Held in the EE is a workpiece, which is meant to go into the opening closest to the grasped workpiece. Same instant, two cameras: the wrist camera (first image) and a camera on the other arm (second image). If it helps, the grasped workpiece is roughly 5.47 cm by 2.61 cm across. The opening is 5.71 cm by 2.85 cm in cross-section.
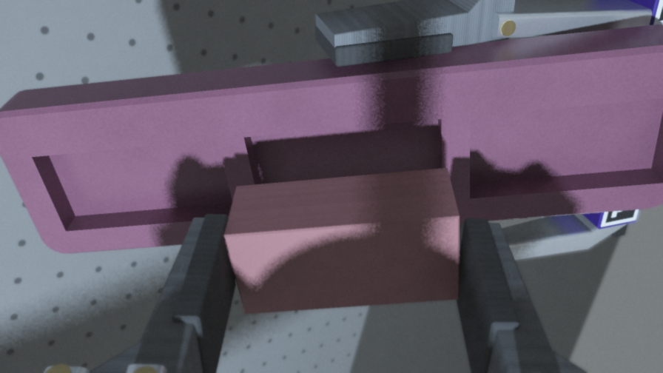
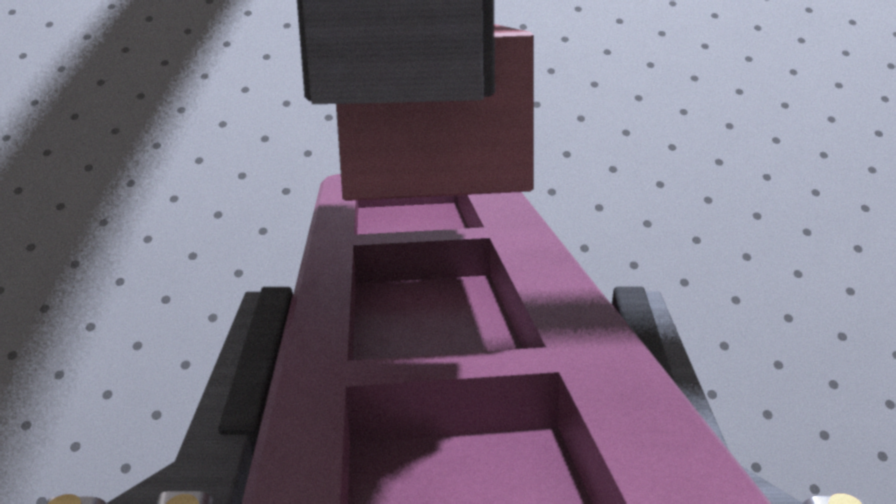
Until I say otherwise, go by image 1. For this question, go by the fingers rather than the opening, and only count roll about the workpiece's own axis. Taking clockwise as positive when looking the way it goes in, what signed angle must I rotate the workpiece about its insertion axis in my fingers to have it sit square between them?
7°
